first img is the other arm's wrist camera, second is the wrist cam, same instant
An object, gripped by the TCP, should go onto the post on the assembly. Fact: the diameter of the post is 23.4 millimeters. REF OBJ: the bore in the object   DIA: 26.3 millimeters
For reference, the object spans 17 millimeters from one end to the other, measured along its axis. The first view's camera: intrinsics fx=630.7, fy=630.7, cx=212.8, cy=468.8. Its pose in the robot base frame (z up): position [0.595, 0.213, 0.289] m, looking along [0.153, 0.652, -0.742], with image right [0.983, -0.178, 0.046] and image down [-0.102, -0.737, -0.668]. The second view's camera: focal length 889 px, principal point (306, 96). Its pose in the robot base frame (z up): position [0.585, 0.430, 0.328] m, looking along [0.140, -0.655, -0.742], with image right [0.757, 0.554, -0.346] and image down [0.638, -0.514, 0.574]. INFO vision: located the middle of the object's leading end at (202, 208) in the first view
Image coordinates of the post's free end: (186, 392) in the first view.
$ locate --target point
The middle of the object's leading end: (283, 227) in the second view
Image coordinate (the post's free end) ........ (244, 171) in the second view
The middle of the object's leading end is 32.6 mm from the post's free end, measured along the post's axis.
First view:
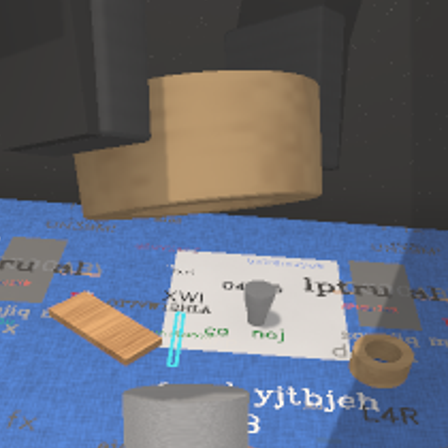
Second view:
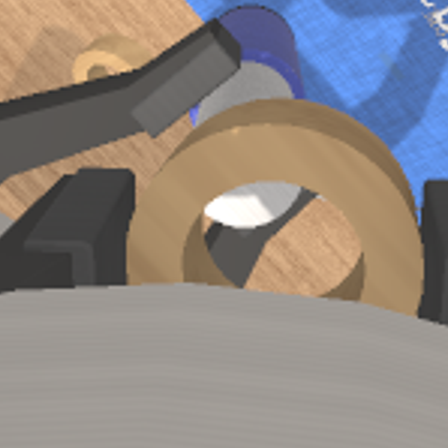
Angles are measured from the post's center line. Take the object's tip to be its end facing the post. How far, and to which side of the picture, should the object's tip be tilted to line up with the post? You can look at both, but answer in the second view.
6.7° to the left
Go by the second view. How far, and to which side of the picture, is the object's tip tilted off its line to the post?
6.7° to the right
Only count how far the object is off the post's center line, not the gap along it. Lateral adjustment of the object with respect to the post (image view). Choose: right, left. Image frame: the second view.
Left
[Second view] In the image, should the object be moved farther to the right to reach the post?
No
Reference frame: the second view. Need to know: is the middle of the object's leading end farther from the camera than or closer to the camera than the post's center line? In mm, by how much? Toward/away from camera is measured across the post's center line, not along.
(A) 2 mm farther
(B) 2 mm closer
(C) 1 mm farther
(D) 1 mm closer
B
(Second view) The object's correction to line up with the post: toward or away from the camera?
Away
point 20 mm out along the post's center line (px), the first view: (184, 279)
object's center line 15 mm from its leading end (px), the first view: (194, 115)
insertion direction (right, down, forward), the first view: [0.00, 0.96, 0.27]
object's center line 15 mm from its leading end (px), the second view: (274, 264)
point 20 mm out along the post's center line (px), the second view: (241, 209)
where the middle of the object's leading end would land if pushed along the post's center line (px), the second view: (279, 162)
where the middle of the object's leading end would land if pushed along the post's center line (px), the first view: (203, 387)
